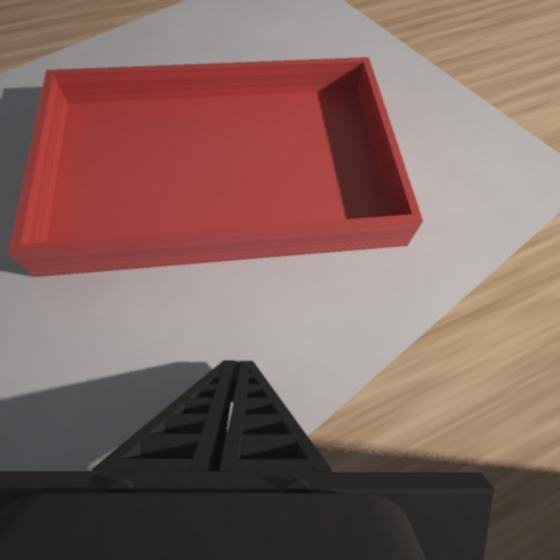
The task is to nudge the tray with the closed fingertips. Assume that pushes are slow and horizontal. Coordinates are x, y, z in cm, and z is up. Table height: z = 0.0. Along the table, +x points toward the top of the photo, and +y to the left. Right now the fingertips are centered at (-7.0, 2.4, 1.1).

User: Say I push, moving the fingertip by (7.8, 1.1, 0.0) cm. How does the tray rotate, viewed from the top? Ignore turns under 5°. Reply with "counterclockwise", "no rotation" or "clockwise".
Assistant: no rotation

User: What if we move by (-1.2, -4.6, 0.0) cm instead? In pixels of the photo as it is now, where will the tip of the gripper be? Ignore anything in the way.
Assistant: (357, 402)

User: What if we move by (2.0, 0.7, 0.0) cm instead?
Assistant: (223, 320)
